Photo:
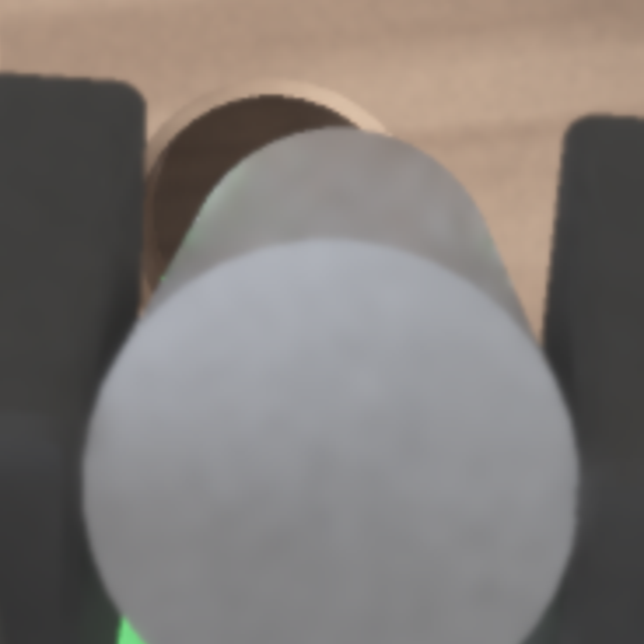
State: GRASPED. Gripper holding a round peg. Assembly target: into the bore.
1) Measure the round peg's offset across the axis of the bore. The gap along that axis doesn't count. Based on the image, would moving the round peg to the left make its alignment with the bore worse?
No

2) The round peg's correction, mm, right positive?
-3.5 mm

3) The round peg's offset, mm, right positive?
3.5 mm
